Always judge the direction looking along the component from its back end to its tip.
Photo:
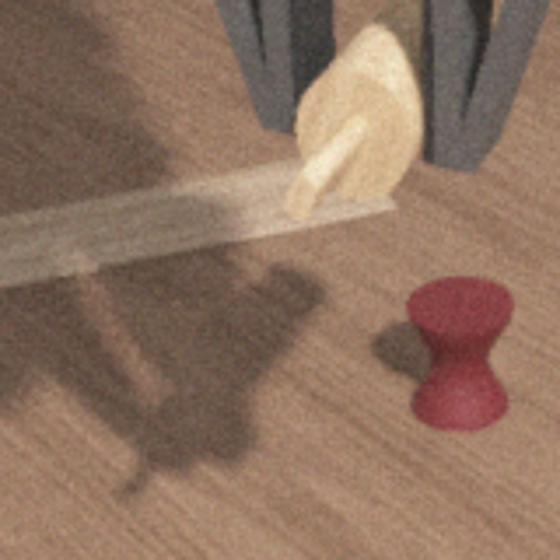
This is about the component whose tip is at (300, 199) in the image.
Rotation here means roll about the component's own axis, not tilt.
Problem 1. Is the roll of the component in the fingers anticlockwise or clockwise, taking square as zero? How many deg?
Anticlockwise, 21°
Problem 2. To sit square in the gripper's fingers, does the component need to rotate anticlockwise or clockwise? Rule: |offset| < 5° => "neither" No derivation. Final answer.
Clockwise
